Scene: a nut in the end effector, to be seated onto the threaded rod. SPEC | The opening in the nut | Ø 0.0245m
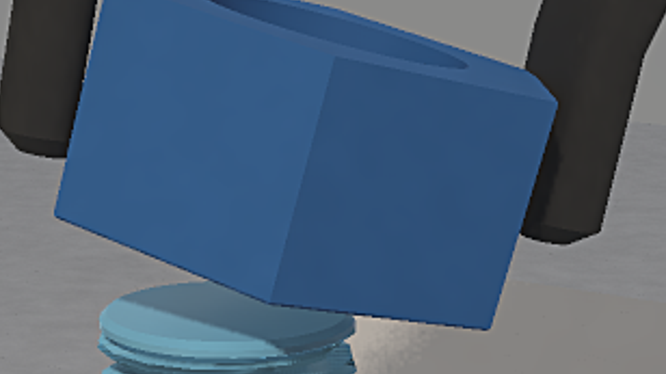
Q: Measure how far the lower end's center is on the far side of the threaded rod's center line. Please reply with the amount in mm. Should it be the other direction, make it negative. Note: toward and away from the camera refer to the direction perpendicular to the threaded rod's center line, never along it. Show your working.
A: Lower end at (277, 248), threaded rod at (227, 309)
Gap along the axis ≈ 5.1 mm
Pushed straight on, it lands at (276, 303)
Its miss has a component of 6.4 px to the far side
Scale that way ≈ 2.75 px/mm
Offset = 6.4 / 2.75 = 2.3 mm
Answer: 2.3
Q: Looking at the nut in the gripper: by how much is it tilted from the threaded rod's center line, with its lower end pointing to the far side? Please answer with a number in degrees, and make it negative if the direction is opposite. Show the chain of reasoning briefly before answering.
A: If it were straight, the nut would be seen about 77° from end-on
It's seen about 78° from end-on
Its top leans 78 - 77 = 1° to the far side, so its lower end points to the near side
Answer: -1
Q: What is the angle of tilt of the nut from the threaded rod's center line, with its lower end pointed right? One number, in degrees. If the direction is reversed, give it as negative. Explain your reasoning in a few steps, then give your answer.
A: Lower end at (277, 248)
20 mm back along its center line: (334, 33)
If it were straight, that would be at (278, 26)
The difference has a component of 55.8 px right
At about 11.37 px/mm, that's 55.8 / 11.37 = 4.9 mm
Its top leans asin(4.9 / 20) = 14° that way, so its lower end points left
Answer: -14
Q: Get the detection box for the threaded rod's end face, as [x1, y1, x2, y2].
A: [106, 281, 346, 341]
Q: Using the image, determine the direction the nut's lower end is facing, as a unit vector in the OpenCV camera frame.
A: [-0.26, 0.93, 0.26]
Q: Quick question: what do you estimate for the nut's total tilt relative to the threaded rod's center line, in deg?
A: 14
